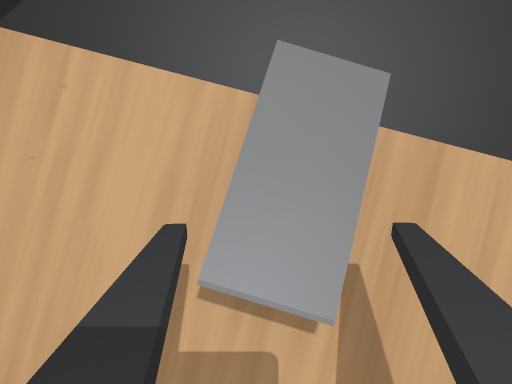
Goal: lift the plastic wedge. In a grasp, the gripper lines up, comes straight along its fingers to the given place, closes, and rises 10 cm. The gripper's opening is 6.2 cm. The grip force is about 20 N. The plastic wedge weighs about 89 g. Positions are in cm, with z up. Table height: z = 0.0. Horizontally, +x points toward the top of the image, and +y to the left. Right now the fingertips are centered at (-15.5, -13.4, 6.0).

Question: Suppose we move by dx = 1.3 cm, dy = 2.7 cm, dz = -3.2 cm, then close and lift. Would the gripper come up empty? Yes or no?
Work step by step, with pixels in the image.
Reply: Open fingertips: (126, 191) and (293, 191)
Their height above the table: 2.8 cm
Way in: clear.
Between the pads: nothing. They close 0.3 cm to the side of it.
Answer: Yes
